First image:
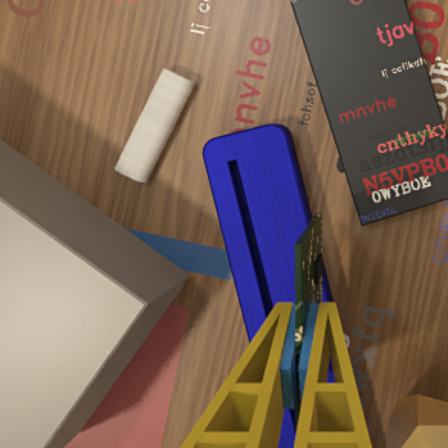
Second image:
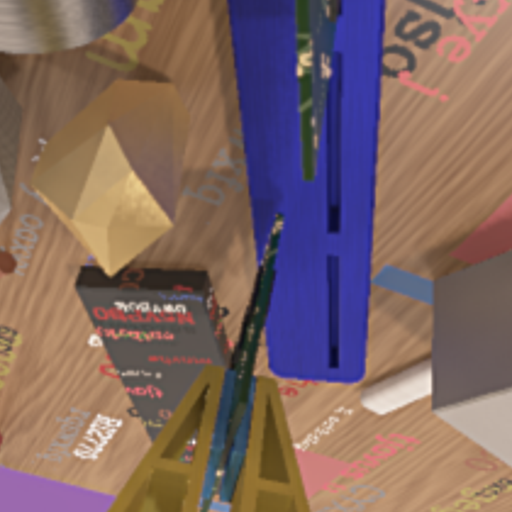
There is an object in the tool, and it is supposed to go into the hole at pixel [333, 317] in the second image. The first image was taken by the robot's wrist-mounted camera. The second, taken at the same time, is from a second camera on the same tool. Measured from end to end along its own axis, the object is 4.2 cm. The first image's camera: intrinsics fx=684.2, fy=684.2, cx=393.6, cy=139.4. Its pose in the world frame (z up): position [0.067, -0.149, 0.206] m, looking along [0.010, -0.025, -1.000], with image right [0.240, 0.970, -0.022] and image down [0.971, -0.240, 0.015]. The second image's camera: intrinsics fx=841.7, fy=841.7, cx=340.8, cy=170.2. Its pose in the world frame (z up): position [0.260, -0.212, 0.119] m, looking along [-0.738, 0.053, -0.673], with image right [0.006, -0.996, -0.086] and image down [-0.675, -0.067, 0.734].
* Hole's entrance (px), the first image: [252, 242]
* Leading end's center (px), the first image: [319, 297]
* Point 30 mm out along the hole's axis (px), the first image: [224, 262]
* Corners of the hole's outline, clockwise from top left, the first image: [227, 161], [235, 159], [276, 323], [268, 325]
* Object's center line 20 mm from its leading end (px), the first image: [311, 319]
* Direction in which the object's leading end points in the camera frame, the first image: [0.00, -0.06, 1.00]
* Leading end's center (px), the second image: [259, 282]
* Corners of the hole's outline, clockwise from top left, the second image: [328, 255], [339, 256], [338, 369], [329, 368]
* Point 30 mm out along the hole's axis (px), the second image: [320, 436]
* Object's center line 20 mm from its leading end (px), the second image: [242, 360]
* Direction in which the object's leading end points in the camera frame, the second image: [0.10, -0.70, 0.70]
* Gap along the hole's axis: 4.5 mm
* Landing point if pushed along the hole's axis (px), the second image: [262, 265]
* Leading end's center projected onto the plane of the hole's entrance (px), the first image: [321, 293]

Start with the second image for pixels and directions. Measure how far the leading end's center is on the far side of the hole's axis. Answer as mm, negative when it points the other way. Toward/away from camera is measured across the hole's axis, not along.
-17.1

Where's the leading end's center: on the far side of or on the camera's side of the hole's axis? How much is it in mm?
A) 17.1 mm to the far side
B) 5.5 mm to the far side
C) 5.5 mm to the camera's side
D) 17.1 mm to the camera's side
D

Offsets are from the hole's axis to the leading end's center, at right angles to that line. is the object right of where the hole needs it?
no

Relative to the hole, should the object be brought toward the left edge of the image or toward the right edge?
It should be brought toward the right edge.

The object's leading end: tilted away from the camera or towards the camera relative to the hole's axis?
Away

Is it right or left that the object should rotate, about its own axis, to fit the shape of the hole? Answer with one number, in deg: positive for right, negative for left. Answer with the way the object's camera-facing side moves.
-14

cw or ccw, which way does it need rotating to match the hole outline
ccw

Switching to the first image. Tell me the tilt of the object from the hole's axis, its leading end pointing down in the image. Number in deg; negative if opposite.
-2

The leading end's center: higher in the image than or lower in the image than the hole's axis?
Lower
